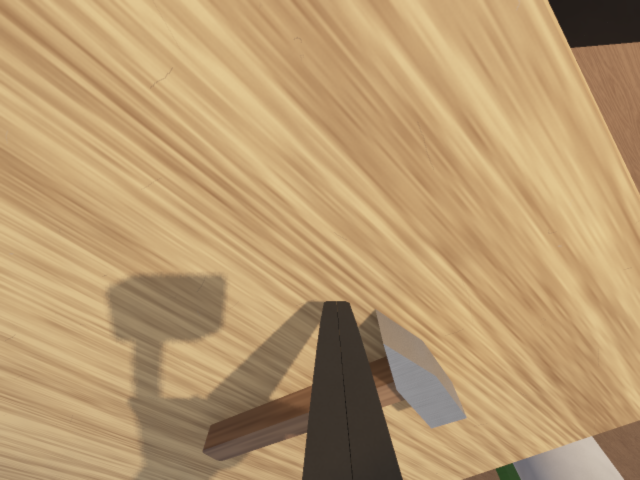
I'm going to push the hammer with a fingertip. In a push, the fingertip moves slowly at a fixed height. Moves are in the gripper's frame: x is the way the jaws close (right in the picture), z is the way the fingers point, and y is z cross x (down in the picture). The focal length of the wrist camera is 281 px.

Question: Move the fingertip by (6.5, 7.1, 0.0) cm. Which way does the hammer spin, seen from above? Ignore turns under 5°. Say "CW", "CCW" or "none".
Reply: CW
